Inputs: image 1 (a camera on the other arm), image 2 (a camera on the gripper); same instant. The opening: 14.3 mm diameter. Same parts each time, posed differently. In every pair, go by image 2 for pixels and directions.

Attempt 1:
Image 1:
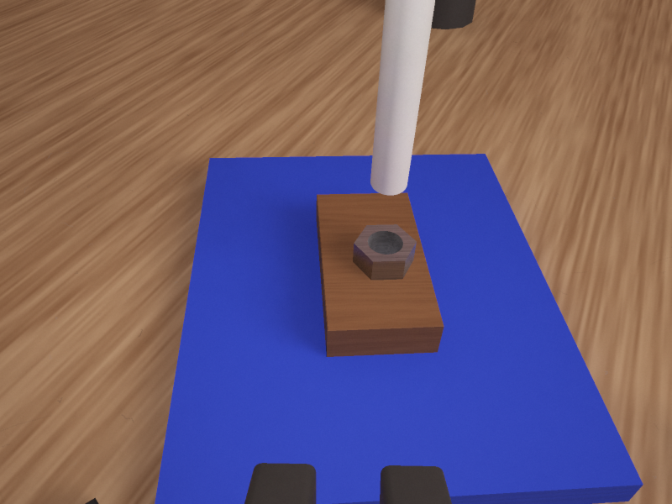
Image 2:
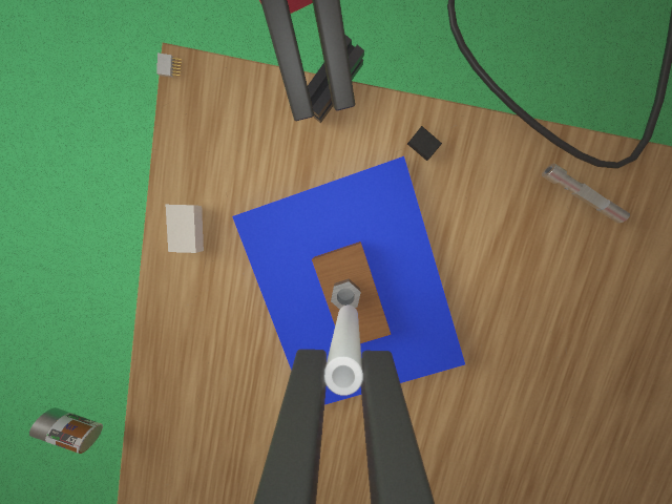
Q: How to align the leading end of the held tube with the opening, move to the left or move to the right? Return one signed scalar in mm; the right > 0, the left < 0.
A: -2.0

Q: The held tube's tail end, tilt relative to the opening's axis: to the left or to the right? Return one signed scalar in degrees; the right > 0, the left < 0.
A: -1
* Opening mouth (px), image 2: (345, 296)
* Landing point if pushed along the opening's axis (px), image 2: (348, 303)
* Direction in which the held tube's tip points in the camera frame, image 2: [0.05, 0.00, 1.00]

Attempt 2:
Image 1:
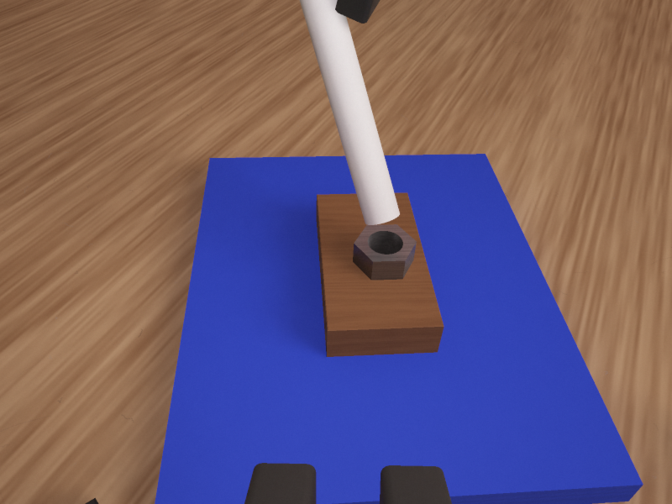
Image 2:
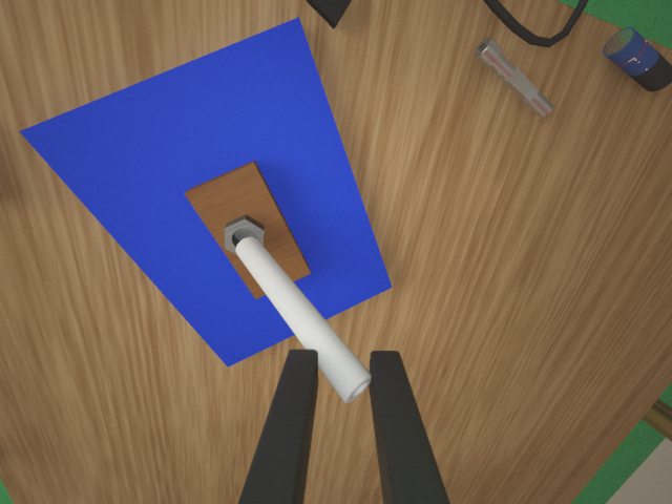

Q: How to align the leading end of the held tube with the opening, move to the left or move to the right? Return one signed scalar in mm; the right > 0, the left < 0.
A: -2.5

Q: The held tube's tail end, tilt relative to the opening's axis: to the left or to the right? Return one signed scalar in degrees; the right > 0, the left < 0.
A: +29
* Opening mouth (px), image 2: (244, 239)
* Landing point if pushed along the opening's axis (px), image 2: (248, 240)
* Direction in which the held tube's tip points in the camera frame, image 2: [-0.62, -0.57, 0.55]

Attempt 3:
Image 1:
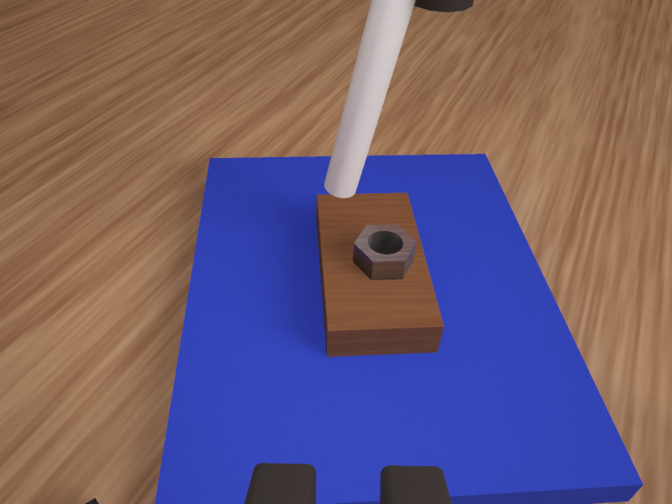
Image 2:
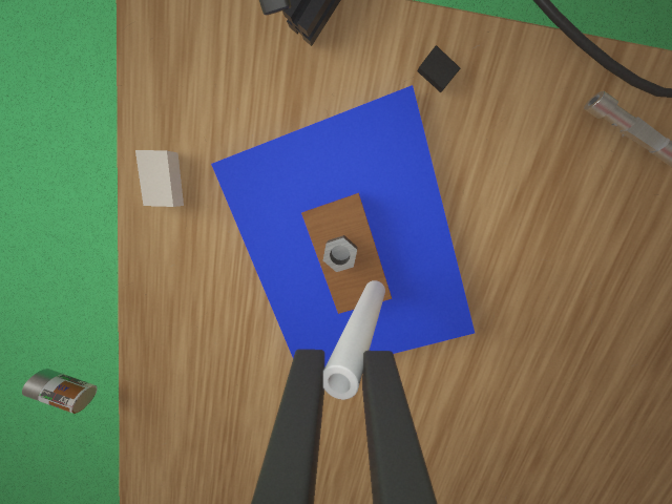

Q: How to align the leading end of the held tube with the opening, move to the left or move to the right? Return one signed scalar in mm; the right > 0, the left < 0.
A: -24.7

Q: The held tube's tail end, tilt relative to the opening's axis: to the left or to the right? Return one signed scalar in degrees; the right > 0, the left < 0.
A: -11
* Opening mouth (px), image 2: (339, 255)
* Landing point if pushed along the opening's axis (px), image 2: (374, 287)
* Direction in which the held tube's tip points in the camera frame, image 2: [0.26, -0.22, 0.94]

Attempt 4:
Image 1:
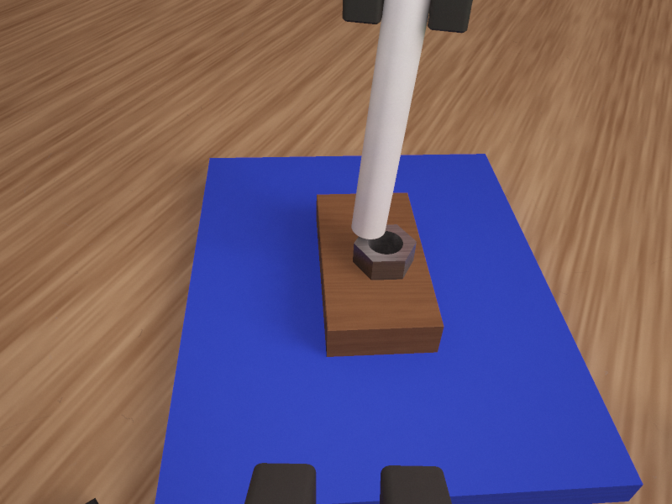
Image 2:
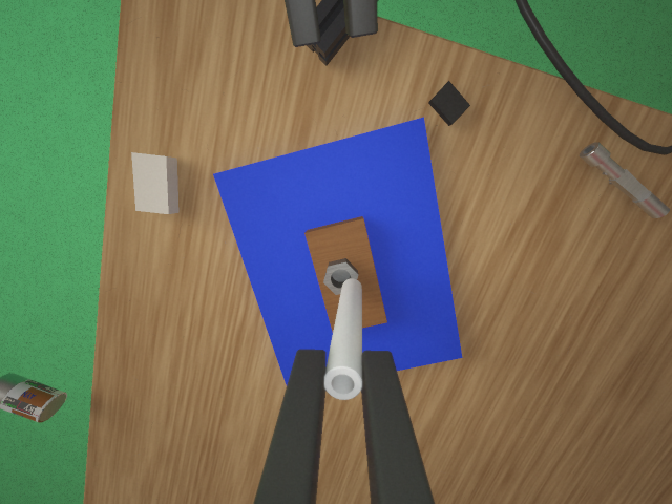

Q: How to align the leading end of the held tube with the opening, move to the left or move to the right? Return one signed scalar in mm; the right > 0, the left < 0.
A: -7.6

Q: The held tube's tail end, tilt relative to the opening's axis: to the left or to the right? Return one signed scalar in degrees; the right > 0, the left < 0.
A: -4
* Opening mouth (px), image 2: (340, 278)
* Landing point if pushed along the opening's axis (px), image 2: (351, 287)
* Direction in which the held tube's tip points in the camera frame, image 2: [0.08, -0.23, 0.97]
